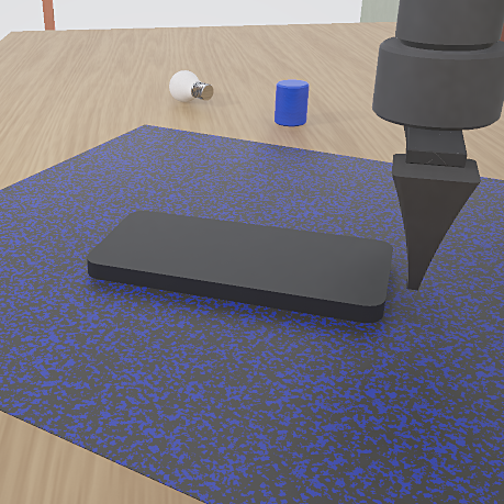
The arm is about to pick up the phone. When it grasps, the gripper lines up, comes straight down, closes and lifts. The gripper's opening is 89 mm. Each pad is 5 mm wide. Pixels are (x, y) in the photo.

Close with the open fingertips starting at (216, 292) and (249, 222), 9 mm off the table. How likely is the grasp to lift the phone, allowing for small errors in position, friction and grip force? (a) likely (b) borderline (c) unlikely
b
